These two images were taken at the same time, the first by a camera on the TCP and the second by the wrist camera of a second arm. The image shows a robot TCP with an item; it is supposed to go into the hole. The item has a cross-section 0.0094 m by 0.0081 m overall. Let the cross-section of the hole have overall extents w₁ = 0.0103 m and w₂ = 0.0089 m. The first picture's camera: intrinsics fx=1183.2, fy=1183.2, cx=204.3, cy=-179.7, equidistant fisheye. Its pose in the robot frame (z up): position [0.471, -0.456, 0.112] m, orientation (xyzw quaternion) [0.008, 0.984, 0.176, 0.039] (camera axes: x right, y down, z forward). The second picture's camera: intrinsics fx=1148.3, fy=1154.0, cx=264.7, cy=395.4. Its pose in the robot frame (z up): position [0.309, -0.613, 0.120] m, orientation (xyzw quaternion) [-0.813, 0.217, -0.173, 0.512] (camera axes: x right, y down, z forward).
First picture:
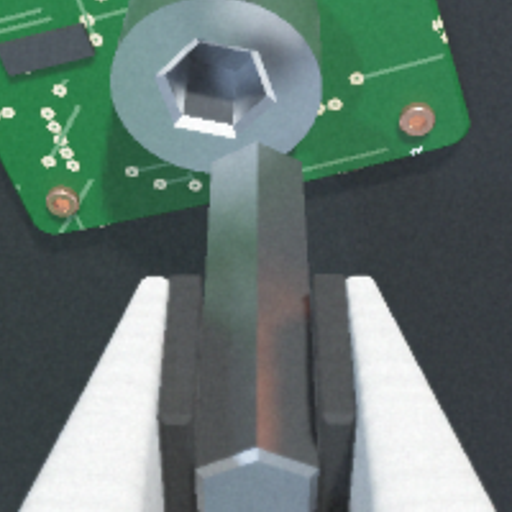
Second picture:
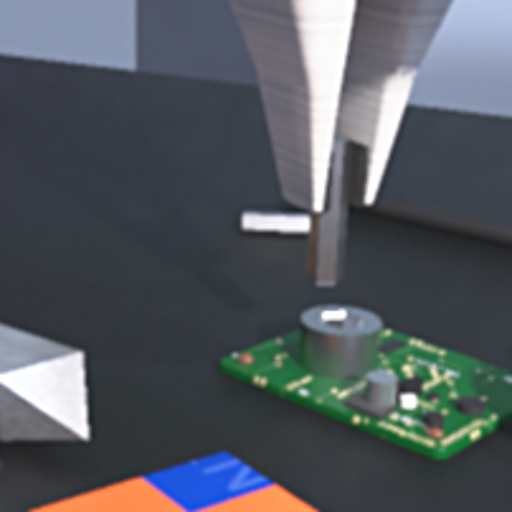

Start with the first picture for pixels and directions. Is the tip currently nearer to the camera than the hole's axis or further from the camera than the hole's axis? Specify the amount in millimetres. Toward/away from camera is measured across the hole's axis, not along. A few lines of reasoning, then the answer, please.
The first picture: tip at (256, 179), hole at (215, 89)
The second picture: tip at (324, 280), hole at (341, 320)
Let g be the gap along the axis, d the offset away from the first picture's camera, and s the offset to the right in the first picture
s ≈ 4.6 mm
In the first picture it looks 7.8 mm out along the axis: 0.55 g + 0.83 d - 0.03 s = 7.8
In the second picture it looks 9.7 mm out along the axis: 0.94 g + 0.3 d - 0.19 s = 9.7
Solving: g = 10.4 mm, d = 2.7 mm
Answer: further, 2.7 mm
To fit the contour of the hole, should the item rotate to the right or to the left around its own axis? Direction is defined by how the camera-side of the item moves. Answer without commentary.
left
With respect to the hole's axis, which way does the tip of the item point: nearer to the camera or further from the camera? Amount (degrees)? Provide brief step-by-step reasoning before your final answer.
If it were straight, the item would be seen about 38° from end-on
It's seen about 37° from end-on
Its back end leans 38 - 37 = 1° nearer to the camera, so its tip points further from the camera
Answer: further, 1 degree
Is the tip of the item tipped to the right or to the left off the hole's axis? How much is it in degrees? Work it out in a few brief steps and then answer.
Tip at (256, 179)
30 mm back along its center line: (257, 426)
If it were straight, that would be at (240, 428)
The difference has a component of 16.3 px to the right
At about 14.14 px/mm, that's 16.3 / 14.14 = 1.2 mm
Its back end leans asin(1.2 / 30) = 2° that way, so its tip points to the left
Answer: left, 2 degrees
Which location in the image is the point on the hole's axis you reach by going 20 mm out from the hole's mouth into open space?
(199, 219)
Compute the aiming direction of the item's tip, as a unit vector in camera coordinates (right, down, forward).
[0.04, -0.34, 0.94]
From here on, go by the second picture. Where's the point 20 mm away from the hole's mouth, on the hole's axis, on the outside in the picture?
(348, 245)
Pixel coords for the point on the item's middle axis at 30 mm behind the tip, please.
(330, 163)
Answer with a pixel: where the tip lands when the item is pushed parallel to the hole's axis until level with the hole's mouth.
(321, 318)
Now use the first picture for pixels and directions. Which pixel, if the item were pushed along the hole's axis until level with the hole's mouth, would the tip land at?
(260, 114)
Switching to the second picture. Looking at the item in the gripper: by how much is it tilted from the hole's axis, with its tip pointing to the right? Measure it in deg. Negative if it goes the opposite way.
2
